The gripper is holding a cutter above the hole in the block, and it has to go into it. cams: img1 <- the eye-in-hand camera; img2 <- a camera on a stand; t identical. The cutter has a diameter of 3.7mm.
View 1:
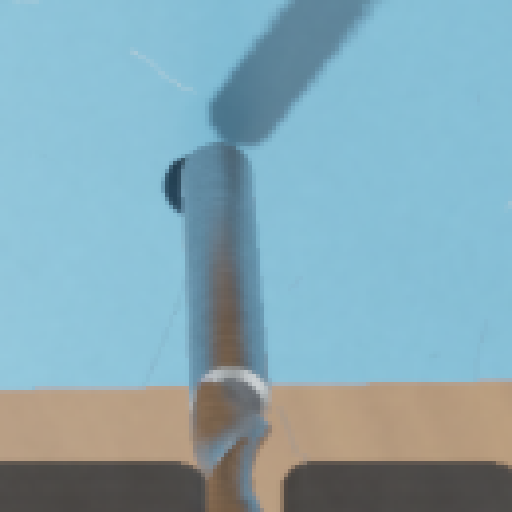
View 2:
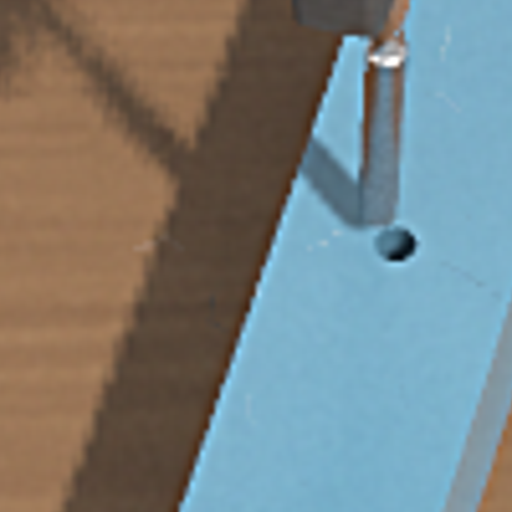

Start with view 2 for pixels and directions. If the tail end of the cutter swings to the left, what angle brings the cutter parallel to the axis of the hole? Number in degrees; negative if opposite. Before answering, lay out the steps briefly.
Leading end at [377, 213]
20 mm back along its center line: [384, 83]
If it were straight, that would be at [382, 88]
The difference has a component of 2.5 px to the right
At about 11.2 px/mm, that's 2.5 / 11.2 = 0.2 mm
Its tail end leans asin(0.2 / 20) = 1° that way, so its leading end points to the left
Final answer: +1
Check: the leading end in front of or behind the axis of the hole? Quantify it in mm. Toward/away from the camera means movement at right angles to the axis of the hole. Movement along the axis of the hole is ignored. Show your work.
View 2: leading end at [377, 213], hole at [395, 244]
View 1: leading end at [217, 172], hole at [200, 186]
Let g be the gap along the axis, d the offset away from view 2's camera, and s the offset to the right in view 2
s ≈ -1.8 mm
In view 2 it looks 2.7 mm out along the axis: 0.56 g + 0.83 d = 2.7
In view 1 it looks 0.8 mm across the axis (right is positive): 0.96 d + 0.29 s = 0.8
Solving: g = 2.8 mm, d = 1.4 mm
Final answer: behind, 1.4 mm
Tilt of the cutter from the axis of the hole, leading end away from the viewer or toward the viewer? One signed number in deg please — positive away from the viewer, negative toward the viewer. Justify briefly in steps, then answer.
If it were straight, the cutter would be seen about 34° from end-on
It's seen about 36° from end-on
Its tail end leans 36 - 34 = 2° away from the viewer, so its leading end points toward the viewer
Final answer: -2
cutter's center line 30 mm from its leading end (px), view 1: [233, 455]
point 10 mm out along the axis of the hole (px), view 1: [198, 270]
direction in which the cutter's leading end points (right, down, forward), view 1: [-0.03, -0.50, 0.86]
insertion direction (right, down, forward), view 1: [0.00, -0.50, 0.87]
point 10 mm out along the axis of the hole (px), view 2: [398, 182]
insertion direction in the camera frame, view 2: [-0.01, 0.51, 0.86]
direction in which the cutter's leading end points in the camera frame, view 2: [-0.03, 0.53, 0.85]
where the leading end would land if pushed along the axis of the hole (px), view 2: [376, 230]
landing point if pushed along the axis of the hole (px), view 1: [217, 149]
